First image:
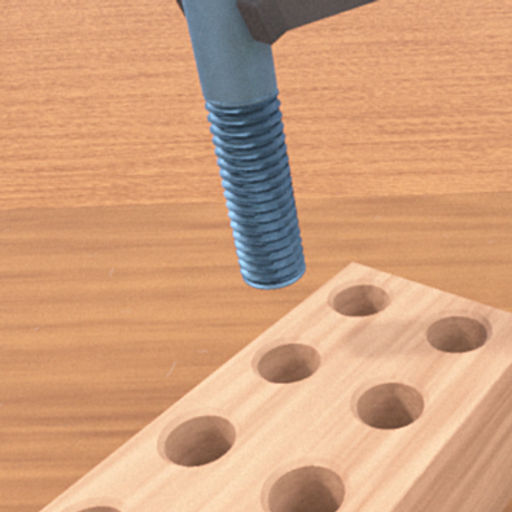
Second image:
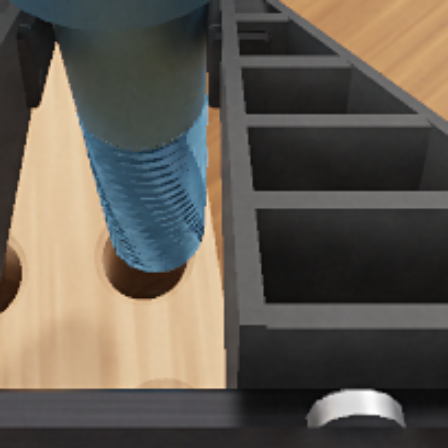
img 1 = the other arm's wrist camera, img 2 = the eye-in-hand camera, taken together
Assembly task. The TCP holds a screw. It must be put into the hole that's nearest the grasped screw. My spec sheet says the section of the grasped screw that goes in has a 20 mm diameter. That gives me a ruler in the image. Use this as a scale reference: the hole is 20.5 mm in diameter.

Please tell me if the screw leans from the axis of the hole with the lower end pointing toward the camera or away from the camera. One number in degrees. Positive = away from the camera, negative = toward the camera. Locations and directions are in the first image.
0

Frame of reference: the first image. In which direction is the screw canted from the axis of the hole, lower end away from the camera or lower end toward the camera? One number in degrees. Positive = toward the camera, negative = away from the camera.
0

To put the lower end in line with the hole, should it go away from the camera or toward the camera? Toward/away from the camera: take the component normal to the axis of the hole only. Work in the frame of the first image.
toward

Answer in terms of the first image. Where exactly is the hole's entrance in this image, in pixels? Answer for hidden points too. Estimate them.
[288, 359]

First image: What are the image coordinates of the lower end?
[274, 273]

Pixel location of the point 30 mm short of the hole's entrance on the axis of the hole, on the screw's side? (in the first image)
[274, 281]

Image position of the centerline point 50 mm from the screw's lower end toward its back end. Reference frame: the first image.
[245, 116]

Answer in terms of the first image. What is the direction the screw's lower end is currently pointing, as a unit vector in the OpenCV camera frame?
[0.05, 0.81, 0.59]

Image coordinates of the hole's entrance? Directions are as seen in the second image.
[144, 253]

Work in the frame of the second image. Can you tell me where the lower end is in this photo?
[157, 226]

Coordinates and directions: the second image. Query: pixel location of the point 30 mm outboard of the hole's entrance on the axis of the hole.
[136, 206]

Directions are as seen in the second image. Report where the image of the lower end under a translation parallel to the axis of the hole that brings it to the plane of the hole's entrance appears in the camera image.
[163, 269]

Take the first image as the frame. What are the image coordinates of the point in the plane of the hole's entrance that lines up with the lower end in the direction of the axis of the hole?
[288, 347]
